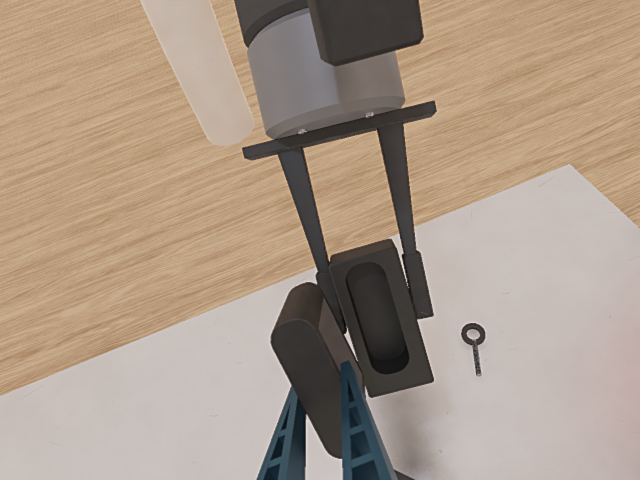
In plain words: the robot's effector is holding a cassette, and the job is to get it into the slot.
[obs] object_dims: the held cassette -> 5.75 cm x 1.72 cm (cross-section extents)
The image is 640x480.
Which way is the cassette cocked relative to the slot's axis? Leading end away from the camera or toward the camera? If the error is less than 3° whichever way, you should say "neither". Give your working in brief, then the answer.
If it were straight, the cassette would be seen about 23° from end-on
It's seen about 23° from end-on
Its back end leans 23 - 23 = 0°
Final answer: neither
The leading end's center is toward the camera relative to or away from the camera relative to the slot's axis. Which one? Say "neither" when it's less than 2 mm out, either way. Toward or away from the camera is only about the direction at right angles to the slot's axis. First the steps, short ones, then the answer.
Leading end at (326, 339), slot at (377, 319)
Gap along the axis ≈ 21.7 mm
Pushed straight in, it lands at (328, 321)
Its miss has a component of 1.5 px away from the camera
Scale that way ≈ 1.87 px/mm
Offset = 1.5 / 1.87 = 0.8 mm
Final answer: neither
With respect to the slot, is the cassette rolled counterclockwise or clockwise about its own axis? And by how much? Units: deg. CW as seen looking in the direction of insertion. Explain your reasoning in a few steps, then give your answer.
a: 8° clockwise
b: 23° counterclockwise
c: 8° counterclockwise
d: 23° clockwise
Across its leading end, its midline runs from (309, 346) to (343, 331)
Matched to the slot, that would run from (308, 343) to (344, 334)
So it's rolled about 8° counterclockwise
Final answer: c
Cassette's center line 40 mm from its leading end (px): (321, 382)
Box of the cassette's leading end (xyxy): [287, 282, 364, 393]
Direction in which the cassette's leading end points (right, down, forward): [0.05, -0.18, 0.98]
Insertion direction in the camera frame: [0.05, -0.18, 0.98]
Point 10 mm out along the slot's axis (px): (379, 326)
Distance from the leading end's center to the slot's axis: 25.2 mm
